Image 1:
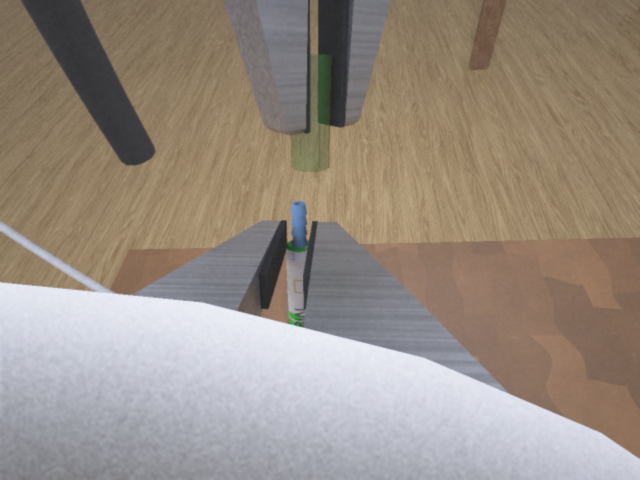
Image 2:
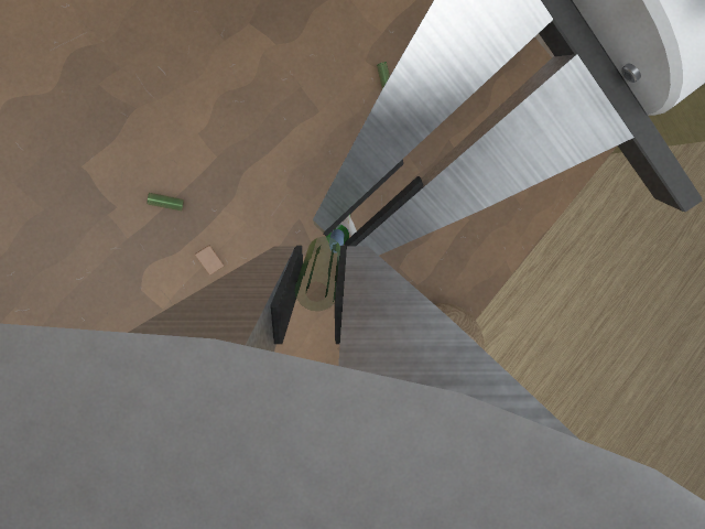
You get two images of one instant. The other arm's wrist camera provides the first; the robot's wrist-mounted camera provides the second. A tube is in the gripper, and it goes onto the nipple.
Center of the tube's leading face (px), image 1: (310, 167)
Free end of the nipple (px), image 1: (298, 203)
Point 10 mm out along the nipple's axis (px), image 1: (297, 169)
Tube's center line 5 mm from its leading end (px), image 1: (310, 148)
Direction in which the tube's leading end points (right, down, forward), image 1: [-0.01, 0.88, 0.47]
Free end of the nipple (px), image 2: (335, 247)
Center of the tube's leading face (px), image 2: (324, 252)
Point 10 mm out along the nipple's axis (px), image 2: (334, 258)
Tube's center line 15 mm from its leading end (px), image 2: (320, 271)
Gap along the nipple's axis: 11 mm
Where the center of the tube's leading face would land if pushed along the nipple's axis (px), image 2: (327, 241)
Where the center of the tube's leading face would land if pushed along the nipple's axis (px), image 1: (310, 203)
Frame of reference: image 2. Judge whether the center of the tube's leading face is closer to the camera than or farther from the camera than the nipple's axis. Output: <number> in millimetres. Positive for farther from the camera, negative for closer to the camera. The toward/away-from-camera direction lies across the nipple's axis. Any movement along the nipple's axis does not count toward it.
-2
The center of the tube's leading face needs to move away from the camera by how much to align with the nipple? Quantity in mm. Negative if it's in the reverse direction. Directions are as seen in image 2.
2
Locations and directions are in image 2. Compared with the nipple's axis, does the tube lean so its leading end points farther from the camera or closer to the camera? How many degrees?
0 degrees
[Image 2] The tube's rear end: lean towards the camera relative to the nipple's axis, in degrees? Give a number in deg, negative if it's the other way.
0
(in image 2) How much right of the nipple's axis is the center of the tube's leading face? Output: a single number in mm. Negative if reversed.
-3
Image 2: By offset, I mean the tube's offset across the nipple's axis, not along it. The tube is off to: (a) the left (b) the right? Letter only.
a
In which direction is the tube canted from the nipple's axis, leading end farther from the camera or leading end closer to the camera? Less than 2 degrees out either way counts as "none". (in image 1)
none
